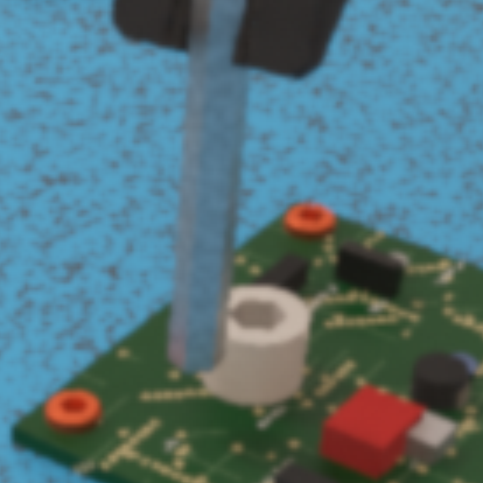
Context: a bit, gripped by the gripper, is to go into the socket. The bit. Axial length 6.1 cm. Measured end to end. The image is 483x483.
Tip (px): (196, 360)
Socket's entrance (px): (257, 314)
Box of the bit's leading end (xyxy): [173, 348, 219, 372]
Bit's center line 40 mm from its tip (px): (220, 50)
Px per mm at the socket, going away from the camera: 4.6

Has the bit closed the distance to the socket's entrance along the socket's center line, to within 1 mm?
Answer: Yes
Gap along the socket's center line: 0 mm
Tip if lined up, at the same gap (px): (257, 313)
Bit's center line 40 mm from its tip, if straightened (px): (220, 50)
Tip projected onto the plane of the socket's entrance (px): (196, 361)

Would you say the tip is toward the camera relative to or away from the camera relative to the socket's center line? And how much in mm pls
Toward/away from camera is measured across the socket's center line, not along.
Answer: Toward, 11 mm

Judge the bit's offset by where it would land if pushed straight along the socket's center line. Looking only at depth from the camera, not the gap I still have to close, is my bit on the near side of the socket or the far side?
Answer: It's on the near side.

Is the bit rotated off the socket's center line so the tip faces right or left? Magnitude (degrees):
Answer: 0.0 degrees
